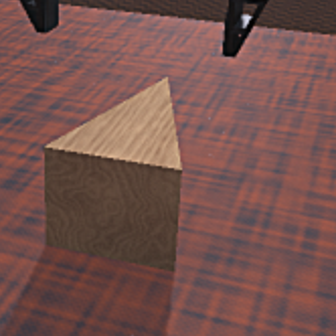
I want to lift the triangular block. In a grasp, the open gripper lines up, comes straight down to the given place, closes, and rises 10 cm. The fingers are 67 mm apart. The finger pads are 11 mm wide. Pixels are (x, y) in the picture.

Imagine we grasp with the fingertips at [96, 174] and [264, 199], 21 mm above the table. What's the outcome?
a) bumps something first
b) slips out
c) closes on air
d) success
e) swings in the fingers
a
